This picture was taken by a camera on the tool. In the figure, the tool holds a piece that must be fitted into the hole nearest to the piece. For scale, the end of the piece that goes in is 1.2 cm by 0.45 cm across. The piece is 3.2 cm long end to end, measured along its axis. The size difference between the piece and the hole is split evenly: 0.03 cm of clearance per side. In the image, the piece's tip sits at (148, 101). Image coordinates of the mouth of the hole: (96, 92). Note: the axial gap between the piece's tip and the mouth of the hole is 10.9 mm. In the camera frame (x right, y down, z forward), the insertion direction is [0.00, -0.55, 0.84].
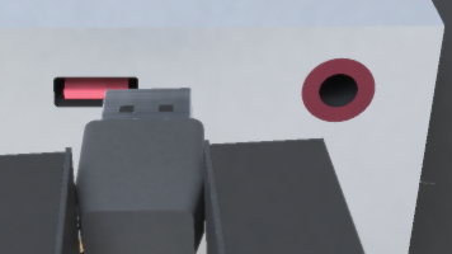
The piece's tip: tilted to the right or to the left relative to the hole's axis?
Right
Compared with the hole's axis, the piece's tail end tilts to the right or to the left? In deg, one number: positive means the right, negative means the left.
-3
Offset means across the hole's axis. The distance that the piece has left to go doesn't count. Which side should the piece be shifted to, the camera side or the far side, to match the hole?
The far side, 4.7 mm.
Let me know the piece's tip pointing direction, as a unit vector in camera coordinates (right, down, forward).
[0.05, -0.55, 0.83]
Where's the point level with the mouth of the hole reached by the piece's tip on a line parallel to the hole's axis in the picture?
(147, 64)
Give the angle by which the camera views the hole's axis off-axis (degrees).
30
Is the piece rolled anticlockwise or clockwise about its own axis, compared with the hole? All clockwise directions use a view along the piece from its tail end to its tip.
Anticlockwise
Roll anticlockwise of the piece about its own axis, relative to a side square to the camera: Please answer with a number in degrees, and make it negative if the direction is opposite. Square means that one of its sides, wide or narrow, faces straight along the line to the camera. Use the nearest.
6
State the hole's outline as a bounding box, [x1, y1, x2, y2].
[52, 76, 138, 107]
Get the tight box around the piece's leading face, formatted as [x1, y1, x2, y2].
[104, 86, 192, 116]
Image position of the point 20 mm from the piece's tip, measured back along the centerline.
(142, 182)
